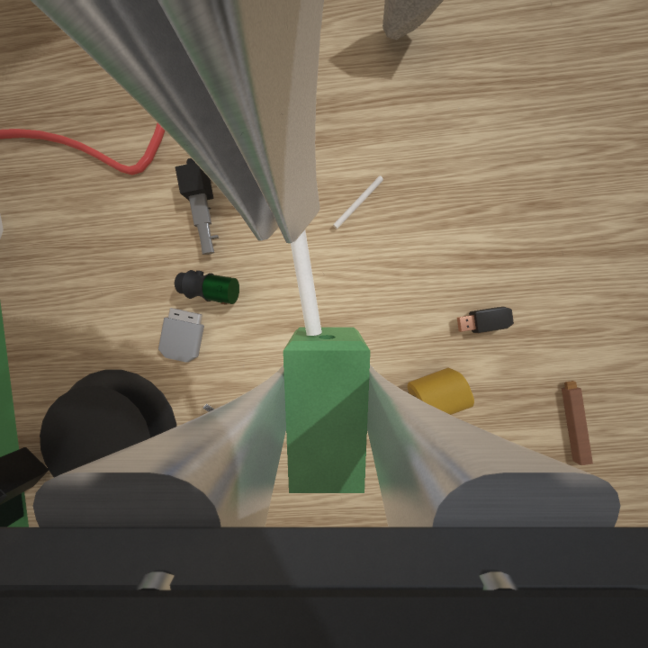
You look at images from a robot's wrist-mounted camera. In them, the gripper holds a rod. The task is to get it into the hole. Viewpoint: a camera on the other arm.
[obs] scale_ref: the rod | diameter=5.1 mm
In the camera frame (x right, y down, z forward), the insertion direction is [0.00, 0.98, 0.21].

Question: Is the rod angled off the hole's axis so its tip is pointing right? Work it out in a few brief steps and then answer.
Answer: Tip at (314, 334)
30 mm back along its center line: (298, 239)
If it were straight, that would be at (313, 238)
The difference has a component of 15.0 px left
At about 3.33 px/mm, that's 15.0 / 3.33 = 4.5 mm
Its rear end leans asin(4.5 / 30) = 9° that way, so its tip points right
Answer: yes
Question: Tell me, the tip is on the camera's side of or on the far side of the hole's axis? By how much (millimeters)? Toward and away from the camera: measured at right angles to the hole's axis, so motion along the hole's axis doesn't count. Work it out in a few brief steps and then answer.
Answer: Tip at (314, 334), hole at (327, 337)
Gap along the axis ≈ 0.5 mm
Pushed straight in, it lands at (314, 336)
Its miss has a component of 0.9 px away from the camera
Scale that way ≈ 0.75 px/mm
Offset = 0.9 / 0.75 = 1.2 mm
Answer: 1.2 mm to the far side
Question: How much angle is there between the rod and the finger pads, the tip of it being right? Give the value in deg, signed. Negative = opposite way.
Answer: +15
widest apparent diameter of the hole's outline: 17 px
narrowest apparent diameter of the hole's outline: 4 px
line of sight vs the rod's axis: 76°
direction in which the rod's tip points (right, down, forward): [0.15, 0.96, 0.22]
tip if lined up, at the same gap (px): (327, 335)
